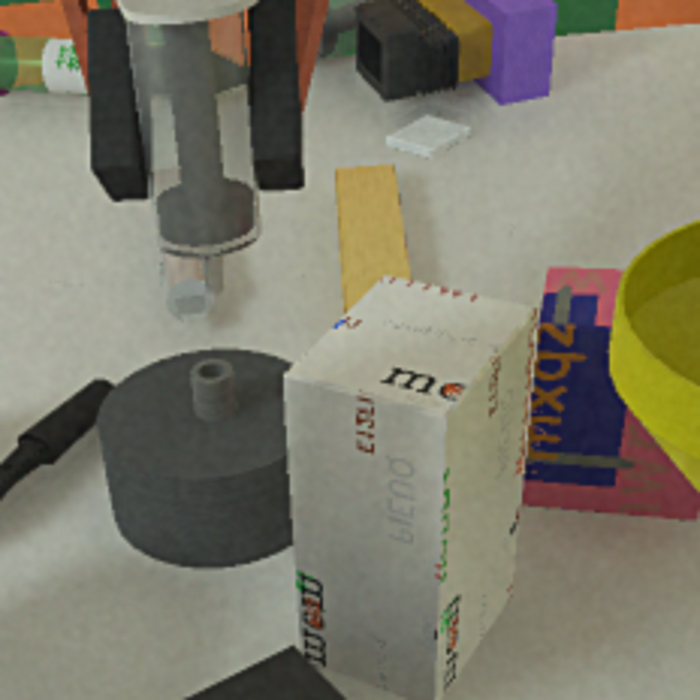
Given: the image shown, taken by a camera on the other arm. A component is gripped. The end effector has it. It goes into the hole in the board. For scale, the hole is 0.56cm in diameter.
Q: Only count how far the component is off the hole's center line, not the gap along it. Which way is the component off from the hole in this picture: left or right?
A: right

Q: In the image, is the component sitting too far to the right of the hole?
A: Yes

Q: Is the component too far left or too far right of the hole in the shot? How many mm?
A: Right, 2 mm

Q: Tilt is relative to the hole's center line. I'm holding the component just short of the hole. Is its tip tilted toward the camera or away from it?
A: Toward the camera.

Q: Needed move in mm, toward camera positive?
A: 11 mm

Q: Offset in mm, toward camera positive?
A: -11 mm
